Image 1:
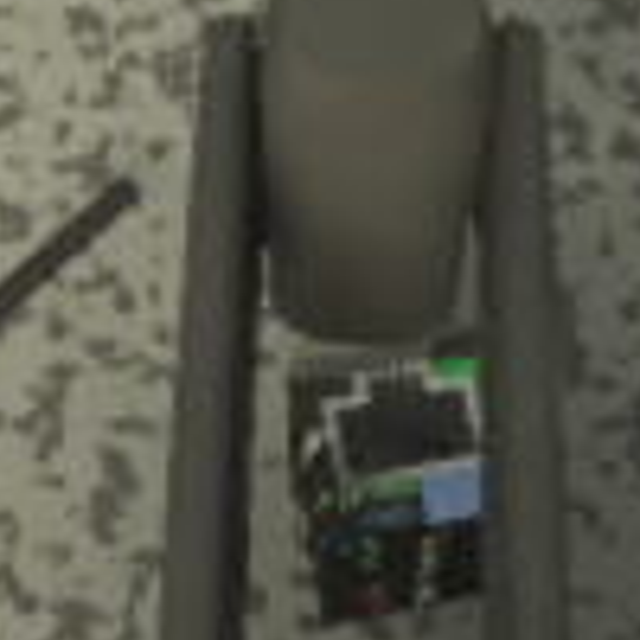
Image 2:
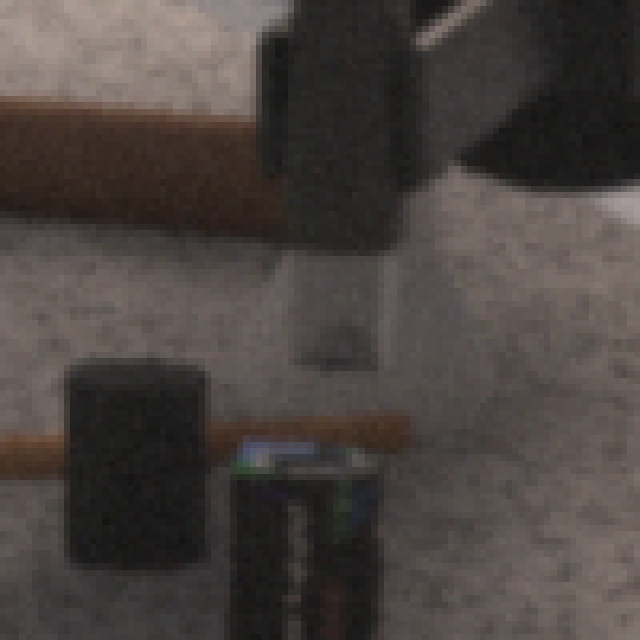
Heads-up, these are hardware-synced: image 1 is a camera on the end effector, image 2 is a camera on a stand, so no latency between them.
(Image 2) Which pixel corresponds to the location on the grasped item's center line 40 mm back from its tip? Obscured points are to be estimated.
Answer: [349, 50]
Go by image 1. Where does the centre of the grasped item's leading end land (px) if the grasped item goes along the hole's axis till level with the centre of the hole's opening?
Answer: [354, 409]
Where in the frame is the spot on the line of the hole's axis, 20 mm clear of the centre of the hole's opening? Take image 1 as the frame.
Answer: [417, 334]
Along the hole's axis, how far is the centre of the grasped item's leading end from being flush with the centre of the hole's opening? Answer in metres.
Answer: 0.014 m
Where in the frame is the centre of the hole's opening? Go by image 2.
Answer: [309, 461]
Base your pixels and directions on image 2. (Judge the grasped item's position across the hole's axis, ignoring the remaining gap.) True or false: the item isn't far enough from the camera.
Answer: True
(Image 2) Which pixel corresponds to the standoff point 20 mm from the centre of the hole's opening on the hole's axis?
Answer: [312, 308]
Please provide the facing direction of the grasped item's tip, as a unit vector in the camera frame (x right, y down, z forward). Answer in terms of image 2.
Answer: [-0.05, 0.97, 0.22]
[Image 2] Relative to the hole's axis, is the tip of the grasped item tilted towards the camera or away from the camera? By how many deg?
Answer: Towards, 2°
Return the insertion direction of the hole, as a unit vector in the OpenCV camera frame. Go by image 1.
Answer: [-0.08, 0.47, 0.88]
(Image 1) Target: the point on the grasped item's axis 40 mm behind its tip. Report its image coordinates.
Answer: [375, 89]
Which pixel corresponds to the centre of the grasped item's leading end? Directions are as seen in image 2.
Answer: [341, 363]
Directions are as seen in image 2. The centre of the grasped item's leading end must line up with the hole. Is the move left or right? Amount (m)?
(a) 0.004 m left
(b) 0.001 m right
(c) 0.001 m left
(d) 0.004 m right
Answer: a
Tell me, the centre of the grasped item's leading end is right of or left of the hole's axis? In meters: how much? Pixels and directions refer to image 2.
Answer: Right, 0.004 m
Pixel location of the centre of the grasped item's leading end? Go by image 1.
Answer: [357, 343]
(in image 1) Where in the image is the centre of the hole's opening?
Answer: [406, 432]
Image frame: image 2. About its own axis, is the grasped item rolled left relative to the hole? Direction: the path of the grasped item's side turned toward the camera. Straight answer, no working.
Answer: Yes
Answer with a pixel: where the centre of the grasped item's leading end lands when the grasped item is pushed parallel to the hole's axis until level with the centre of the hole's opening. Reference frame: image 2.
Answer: [339, 467]
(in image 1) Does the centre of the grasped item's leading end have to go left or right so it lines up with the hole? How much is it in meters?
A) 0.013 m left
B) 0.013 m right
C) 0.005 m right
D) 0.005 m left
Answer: C
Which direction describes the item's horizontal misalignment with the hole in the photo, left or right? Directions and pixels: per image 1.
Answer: Left
